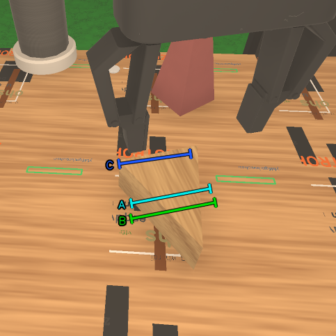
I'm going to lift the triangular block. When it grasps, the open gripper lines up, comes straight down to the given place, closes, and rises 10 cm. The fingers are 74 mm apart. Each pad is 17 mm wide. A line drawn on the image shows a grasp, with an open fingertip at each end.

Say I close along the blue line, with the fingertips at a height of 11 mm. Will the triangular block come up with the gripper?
No
